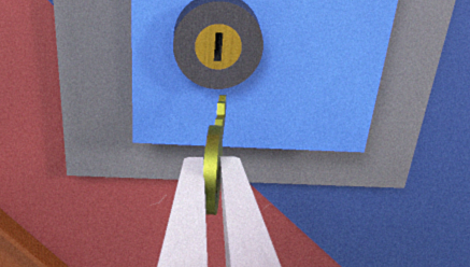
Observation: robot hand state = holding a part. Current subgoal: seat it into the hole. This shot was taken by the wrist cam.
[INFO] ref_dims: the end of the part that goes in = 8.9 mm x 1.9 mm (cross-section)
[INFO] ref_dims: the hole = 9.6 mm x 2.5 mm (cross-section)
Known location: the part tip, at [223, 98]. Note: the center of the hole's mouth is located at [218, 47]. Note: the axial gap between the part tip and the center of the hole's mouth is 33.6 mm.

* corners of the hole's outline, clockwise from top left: [215, 32], [223, 32], [221, 61], [213, 61]
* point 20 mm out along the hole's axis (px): [220, 70]
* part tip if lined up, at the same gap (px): [222, 88]
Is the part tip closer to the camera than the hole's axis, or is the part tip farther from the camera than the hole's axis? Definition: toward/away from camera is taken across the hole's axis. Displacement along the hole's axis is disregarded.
farther
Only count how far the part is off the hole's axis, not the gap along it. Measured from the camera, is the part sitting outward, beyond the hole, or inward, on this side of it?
Outward
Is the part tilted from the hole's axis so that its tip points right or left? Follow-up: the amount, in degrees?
8 deg right
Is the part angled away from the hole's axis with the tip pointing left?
no
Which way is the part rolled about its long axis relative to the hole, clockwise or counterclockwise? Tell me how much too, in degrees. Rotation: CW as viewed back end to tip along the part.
3 deg counterclockwise
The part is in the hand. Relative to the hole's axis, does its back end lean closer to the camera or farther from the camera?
farther
